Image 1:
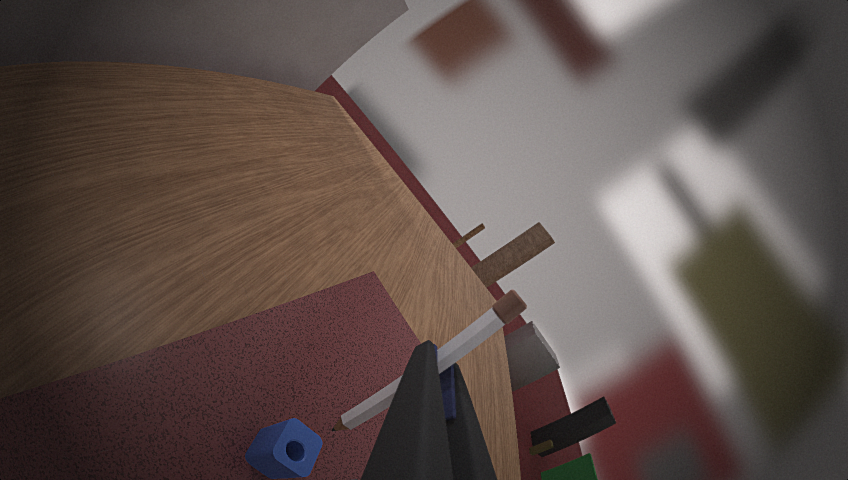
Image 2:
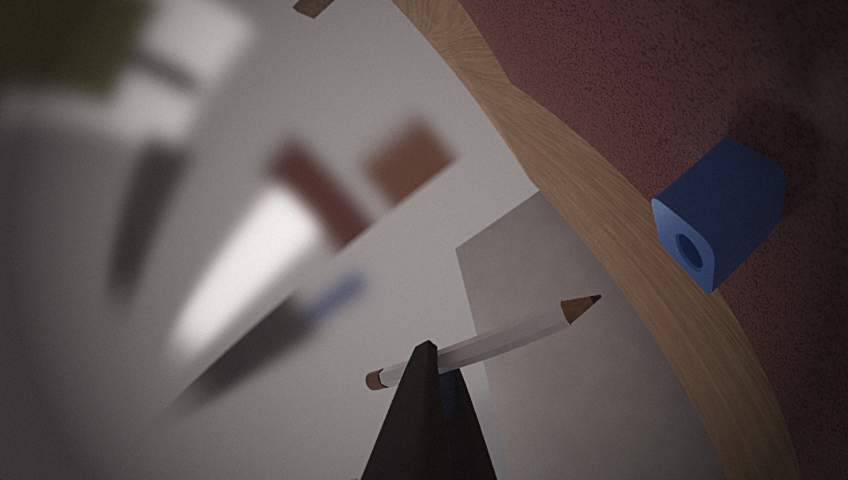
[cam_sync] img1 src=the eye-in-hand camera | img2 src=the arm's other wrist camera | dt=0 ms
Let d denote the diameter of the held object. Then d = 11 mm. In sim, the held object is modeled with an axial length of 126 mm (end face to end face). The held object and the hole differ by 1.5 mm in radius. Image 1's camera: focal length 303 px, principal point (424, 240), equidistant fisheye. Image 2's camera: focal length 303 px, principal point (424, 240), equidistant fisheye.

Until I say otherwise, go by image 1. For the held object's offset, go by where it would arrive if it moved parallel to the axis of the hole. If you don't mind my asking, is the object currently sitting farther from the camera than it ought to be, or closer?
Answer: farther
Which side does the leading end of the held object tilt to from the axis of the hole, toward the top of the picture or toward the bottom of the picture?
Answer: down
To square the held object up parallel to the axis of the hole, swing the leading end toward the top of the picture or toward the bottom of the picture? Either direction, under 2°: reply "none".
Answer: up
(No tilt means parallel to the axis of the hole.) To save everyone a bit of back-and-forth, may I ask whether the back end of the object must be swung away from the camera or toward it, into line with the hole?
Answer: Toward
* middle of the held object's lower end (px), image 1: (332, 430)
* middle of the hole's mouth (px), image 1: (296, 451)
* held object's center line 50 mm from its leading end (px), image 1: (394, 392)
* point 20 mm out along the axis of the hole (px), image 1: (313, 447)
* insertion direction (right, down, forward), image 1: [-0.78, 0.55, 0.30]
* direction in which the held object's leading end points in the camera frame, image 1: [-0.75, 0.65, 0.13]
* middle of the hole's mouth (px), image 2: (688, 252)
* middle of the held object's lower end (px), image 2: (601, 295)
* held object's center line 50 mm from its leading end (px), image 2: (488, 345)
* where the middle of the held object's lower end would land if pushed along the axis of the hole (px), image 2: (674, 241)
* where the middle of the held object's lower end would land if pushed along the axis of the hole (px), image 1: (299, 439)
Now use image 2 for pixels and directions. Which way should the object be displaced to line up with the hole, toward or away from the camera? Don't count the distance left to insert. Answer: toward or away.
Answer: toward
